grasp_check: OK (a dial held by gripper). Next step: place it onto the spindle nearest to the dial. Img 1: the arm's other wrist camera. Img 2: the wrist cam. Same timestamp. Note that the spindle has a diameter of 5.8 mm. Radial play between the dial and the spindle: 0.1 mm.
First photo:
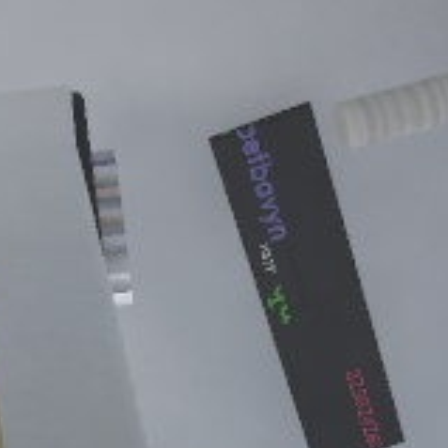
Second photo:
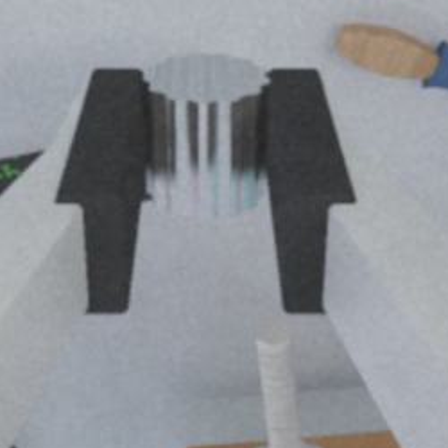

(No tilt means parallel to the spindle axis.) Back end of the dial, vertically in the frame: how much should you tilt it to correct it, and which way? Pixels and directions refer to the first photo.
8°, down

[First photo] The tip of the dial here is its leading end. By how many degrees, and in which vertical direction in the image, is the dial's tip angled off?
8° down

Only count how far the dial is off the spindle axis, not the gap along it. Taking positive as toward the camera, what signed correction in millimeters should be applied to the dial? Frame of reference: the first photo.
+9 mm

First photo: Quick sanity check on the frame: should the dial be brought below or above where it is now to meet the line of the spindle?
Above

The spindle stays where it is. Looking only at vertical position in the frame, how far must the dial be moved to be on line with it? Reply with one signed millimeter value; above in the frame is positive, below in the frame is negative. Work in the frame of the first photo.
+5 mm

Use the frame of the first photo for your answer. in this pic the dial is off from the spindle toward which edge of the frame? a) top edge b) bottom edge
b
